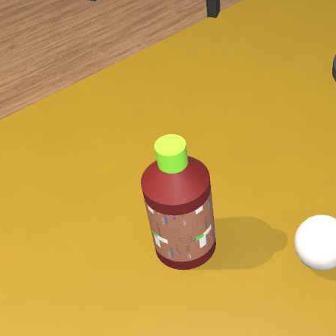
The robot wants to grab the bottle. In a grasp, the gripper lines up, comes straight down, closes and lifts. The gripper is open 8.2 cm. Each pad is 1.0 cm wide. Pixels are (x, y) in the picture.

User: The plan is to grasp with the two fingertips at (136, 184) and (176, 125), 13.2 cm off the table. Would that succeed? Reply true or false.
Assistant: false
